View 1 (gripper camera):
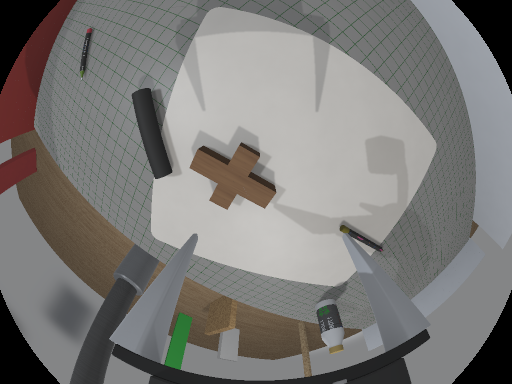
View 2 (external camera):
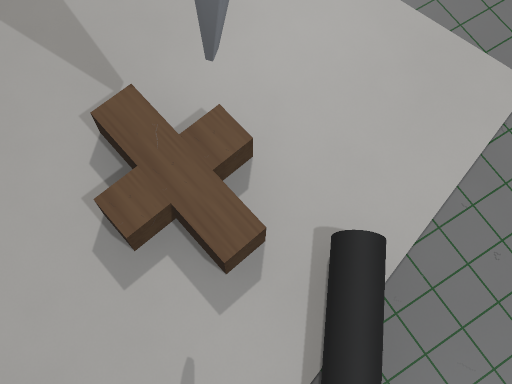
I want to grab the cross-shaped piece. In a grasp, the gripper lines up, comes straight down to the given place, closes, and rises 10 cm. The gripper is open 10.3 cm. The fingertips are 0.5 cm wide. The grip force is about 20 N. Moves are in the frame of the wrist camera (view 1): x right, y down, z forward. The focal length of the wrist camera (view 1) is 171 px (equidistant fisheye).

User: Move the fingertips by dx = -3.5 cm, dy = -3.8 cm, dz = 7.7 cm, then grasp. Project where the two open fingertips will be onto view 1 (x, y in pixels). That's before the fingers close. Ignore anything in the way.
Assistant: (190, 185) and (281, 185)

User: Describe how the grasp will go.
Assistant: It's held firmly, and lifts cleanly.

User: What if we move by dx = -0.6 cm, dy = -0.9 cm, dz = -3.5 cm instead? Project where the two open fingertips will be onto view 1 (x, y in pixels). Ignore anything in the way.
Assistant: (164, 233) and (364, 233)

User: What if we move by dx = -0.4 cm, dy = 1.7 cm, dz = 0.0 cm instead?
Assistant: (194, 257) and (335, 257)

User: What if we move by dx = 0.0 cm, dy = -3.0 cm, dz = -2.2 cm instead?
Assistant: (183, 193) and (361, 194)

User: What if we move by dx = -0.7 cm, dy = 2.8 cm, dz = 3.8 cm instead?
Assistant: (206, 254) and (315, 254)

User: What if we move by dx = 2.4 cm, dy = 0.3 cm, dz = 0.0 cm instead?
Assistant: (231, 241) and (368, 235)

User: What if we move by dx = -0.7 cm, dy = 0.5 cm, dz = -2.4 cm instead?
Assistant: (174, 253) and (350, 253)

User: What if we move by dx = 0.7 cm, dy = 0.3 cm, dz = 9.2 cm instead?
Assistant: (228, 219) and (312, 219)

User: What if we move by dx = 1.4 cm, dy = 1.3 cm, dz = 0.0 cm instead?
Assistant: (218, 255) and (356, 250)
